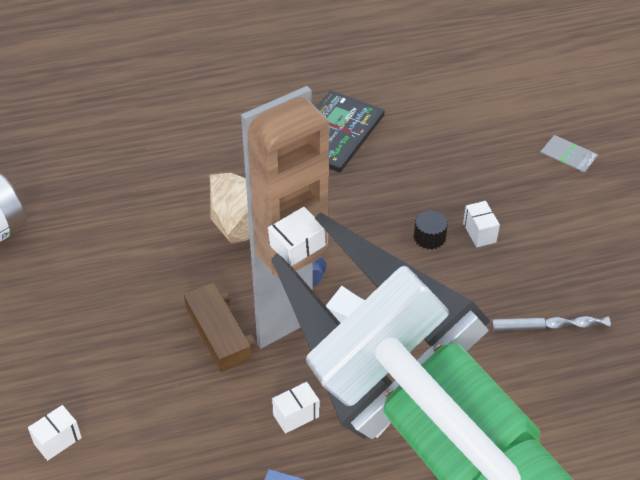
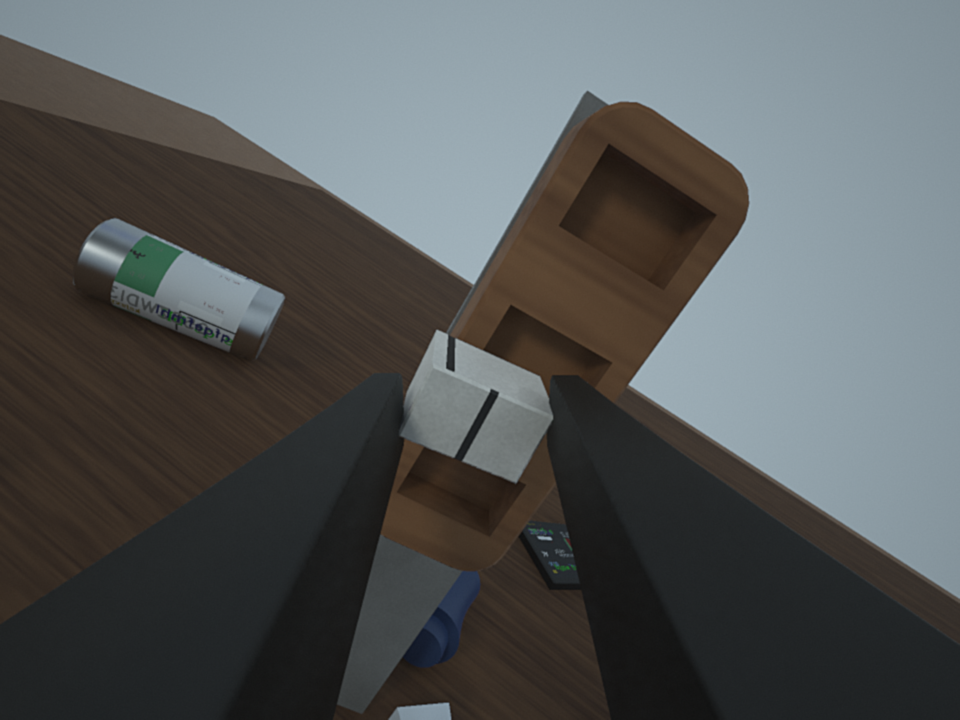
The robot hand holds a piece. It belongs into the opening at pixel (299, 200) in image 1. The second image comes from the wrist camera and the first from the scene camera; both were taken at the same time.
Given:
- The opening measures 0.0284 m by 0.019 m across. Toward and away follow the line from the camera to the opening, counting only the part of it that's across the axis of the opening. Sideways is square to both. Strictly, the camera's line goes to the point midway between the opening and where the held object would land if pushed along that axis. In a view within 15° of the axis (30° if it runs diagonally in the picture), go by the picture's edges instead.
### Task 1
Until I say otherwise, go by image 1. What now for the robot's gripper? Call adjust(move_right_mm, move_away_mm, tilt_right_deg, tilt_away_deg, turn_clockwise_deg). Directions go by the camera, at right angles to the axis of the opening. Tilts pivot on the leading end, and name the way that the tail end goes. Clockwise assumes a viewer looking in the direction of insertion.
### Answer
adjust(16.0, -3.0, -2, -1, 4)
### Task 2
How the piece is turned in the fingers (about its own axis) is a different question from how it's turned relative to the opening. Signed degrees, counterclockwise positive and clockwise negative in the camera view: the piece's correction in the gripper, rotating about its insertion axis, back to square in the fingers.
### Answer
25°
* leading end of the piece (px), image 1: (286, 225)
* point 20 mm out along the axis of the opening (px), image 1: (318, 220)
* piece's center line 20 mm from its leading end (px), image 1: (306, 246)
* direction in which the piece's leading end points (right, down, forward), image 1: [-0.59, -0.60, 0.53]
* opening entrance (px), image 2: (541, 367)
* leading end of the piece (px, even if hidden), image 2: (473, 382)
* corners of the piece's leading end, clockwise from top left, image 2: (438, 332), (536, 376), (505, 429), (410, 389)
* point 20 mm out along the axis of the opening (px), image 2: (552, 401)
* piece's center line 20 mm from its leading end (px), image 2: (476, 424)
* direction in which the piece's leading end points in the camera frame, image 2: [-0.04, -0.35, 0.93]
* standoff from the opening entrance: 5.0 mm
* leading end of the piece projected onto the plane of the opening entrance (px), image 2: (473, 375)
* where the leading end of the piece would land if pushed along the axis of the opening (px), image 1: (281, 220)
